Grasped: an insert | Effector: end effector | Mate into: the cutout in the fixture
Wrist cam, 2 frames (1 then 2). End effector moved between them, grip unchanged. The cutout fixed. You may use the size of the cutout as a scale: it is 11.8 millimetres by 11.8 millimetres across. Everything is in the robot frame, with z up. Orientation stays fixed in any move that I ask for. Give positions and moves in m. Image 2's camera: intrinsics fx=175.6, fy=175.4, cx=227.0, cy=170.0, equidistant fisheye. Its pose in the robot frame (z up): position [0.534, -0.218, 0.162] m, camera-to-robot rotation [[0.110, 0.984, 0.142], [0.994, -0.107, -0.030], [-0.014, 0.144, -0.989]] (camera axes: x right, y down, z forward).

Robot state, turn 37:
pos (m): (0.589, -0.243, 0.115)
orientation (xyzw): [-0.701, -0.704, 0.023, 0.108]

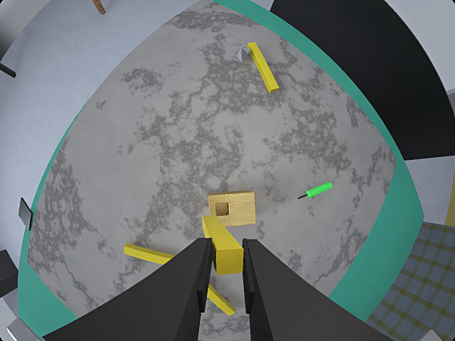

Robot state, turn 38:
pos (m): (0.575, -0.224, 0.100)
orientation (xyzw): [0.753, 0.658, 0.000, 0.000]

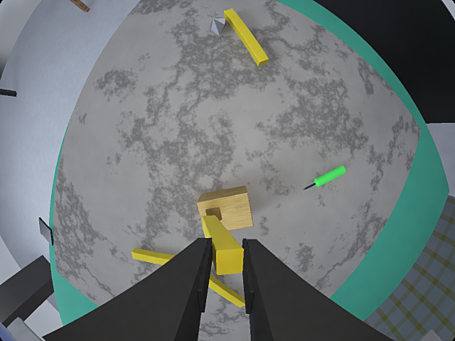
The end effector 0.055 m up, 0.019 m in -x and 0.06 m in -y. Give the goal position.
(0.556, -0.284, 0.155)
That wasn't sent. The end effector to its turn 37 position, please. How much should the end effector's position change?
(0.014, -0.019, 0.015)
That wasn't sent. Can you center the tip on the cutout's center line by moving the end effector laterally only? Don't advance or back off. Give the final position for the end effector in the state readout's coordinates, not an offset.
(0.574, -0.221, 0.100)
